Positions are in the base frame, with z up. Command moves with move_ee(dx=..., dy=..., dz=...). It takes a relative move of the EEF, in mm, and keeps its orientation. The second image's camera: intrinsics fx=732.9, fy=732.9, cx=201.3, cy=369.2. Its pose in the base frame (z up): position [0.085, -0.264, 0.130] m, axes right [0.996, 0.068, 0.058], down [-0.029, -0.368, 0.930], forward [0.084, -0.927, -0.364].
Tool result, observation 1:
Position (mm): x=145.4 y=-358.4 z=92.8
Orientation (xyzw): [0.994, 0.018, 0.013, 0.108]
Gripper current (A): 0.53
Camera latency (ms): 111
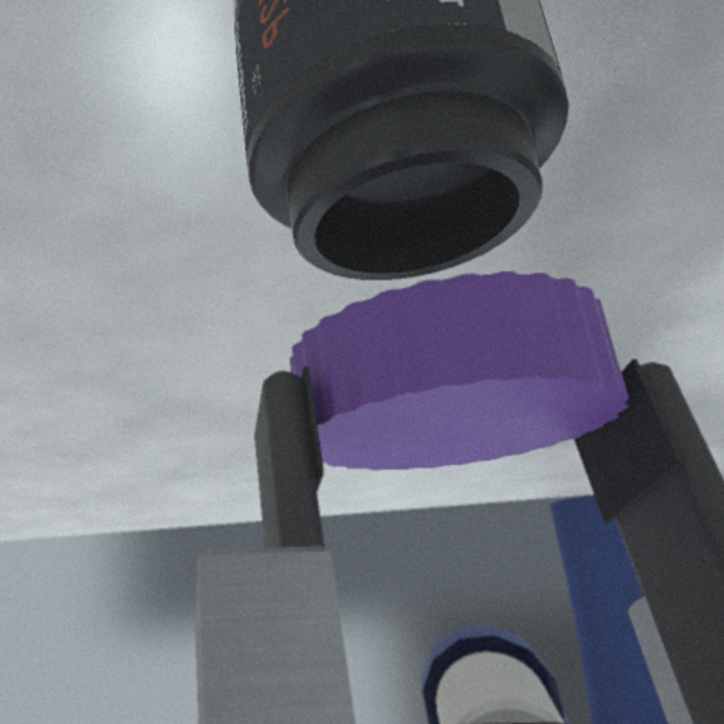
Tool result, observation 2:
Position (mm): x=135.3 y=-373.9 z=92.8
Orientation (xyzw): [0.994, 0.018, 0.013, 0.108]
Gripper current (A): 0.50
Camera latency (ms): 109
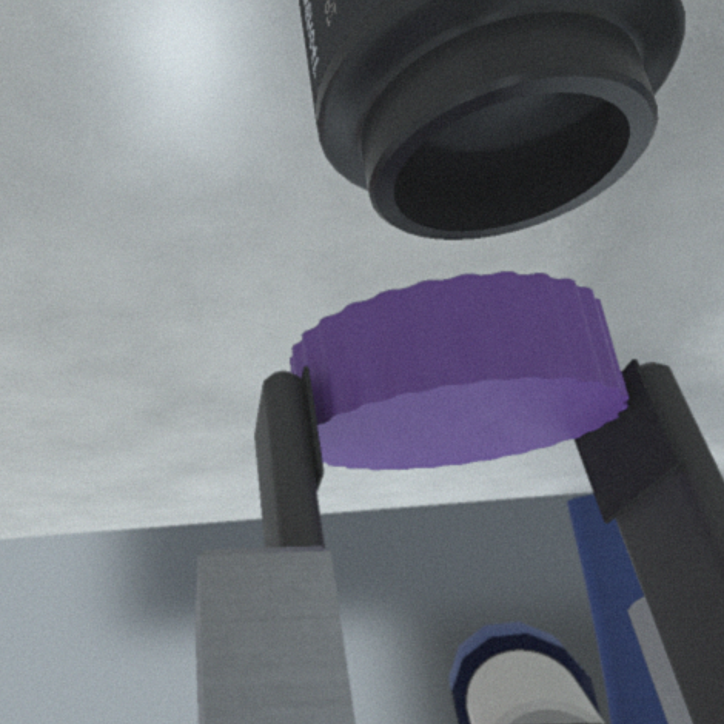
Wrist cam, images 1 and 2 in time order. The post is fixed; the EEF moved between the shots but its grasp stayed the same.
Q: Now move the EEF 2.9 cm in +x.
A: move_ee(dx=29.0, dy=0.0, dz=0.0)

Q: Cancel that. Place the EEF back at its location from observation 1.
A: move_ee(dx=10.1, dy=15.5, dz=0.0)

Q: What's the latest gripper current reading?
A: 0.50 A
